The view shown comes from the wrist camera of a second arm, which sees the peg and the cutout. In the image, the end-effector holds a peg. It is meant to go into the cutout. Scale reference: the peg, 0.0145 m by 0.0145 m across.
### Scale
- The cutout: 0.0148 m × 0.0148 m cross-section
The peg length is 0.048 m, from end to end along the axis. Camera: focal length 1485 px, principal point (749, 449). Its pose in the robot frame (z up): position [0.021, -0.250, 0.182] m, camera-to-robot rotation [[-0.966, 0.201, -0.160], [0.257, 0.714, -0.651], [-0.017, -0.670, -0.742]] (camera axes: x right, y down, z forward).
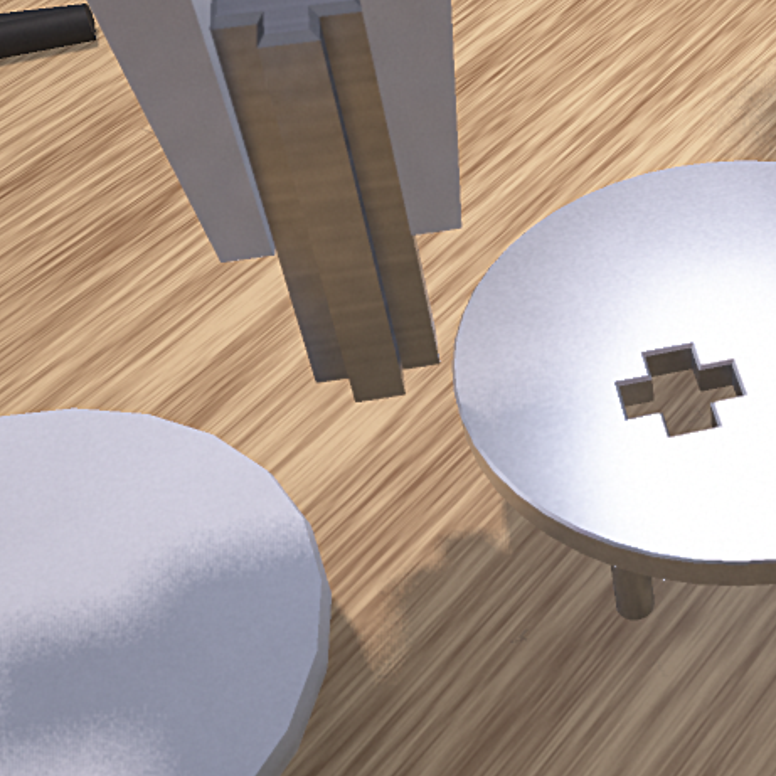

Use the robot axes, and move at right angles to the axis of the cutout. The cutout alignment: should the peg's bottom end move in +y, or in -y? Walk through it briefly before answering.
Move right ≈ 35.8 mm, along [-1.00, 0.04, 0.00]
Move away from the camera ≈ -3.4 mm, along [-0.04, -1.00, 0.00]
y: 35.8 × 0.04 + -3.4 × -1.0 = 4.8 mm
Answer: +y

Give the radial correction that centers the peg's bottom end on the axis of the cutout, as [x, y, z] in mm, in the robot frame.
[-35.6, 4.9, 0.0]

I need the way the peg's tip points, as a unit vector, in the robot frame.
[0.02, 0.02, -1.00]

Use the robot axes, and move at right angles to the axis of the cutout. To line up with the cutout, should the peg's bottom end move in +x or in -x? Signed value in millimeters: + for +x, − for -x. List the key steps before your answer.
Move right ≈ 35.8 mm, along [-1.00, 0.04, 0.00]
Move away from the camera ≈ -3.4 mm, along [-0.04, -1.00, 0.00]
x: 35.8 × -1.0 + -3.4 × -0.04 = -35.7 mm
Answer: -35.7

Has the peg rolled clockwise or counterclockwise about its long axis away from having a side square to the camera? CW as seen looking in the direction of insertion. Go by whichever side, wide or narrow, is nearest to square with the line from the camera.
clockwise

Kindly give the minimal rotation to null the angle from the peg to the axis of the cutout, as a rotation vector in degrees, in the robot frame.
[-1, 1, 0]

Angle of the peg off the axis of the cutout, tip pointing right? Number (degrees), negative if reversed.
-1

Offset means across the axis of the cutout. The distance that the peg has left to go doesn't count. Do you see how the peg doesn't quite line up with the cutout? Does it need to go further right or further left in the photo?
It needs to go further right.

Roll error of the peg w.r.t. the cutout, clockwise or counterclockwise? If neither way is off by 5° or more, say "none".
none

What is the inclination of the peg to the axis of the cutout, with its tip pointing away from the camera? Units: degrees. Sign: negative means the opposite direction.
-1

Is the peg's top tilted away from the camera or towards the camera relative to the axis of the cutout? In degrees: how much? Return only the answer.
1° away
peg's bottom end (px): (378, 362)
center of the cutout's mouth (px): (680, 388)
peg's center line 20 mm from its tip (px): (344, 229)
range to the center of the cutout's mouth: 18.8 cm
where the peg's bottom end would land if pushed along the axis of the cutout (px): (393, 417)
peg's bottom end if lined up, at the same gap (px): (676, 333)
